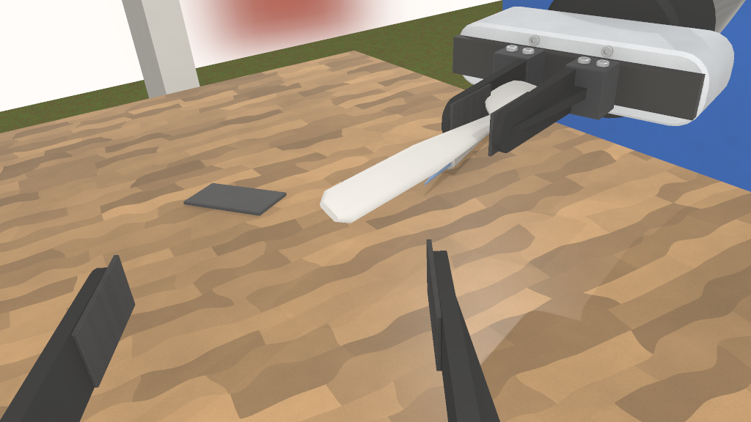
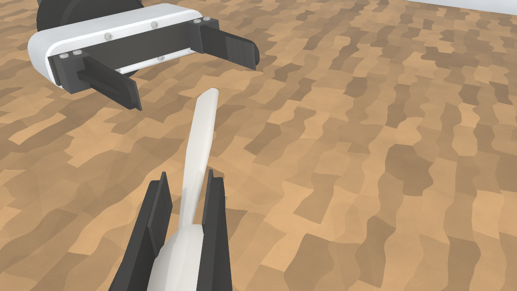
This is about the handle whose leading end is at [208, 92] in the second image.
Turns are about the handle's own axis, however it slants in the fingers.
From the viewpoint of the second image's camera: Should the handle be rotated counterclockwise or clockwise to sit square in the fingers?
clockwise
